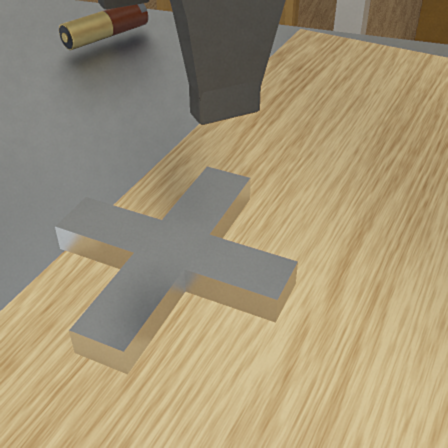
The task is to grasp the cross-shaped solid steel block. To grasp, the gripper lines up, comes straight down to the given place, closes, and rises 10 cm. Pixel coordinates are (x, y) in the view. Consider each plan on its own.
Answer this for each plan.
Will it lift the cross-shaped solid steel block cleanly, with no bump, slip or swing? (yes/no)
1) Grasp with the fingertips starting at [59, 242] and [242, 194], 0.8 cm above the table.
no
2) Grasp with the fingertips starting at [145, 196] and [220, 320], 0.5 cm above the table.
yes
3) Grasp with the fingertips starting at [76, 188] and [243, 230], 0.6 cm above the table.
yes
